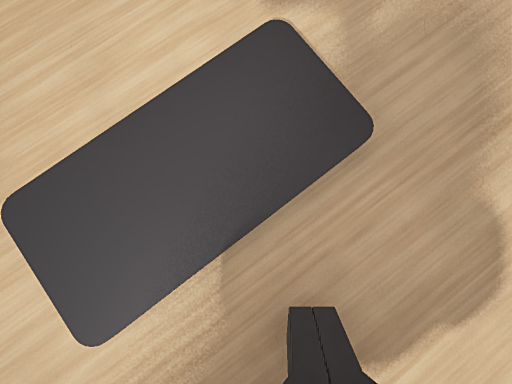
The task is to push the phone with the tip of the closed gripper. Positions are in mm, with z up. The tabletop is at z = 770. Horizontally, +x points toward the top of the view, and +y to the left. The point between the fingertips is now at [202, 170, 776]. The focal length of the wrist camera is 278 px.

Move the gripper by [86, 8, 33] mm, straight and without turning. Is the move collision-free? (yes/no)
yes
